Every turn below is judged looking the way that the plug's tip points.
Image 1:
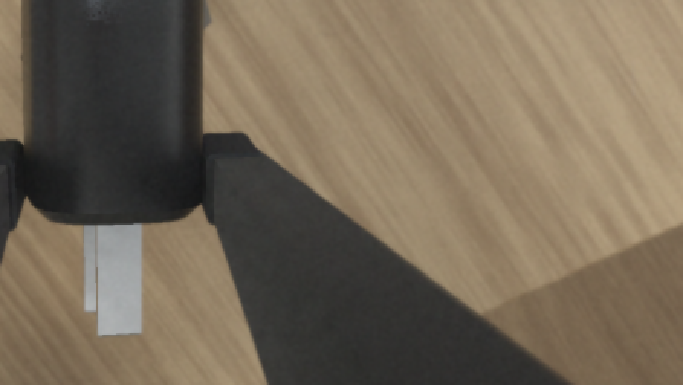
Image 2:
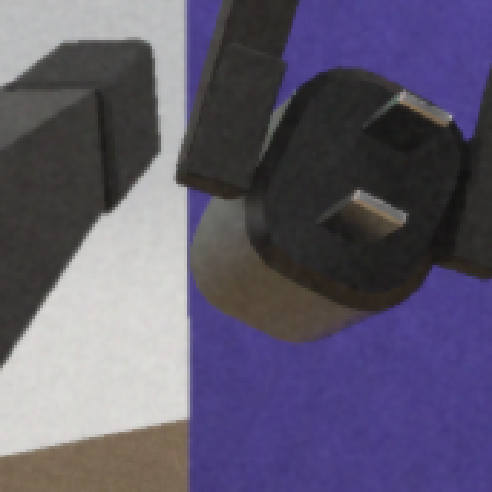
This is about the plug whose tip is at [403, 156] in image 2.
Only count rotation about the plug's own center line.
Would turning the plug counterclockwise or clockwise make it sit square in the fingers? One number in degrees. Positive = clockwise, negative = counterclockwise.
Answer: 10
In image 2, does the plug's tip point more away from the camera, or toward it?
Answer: Toward
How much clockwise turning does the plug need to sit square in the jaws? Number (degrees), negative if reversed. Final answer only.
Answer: 10
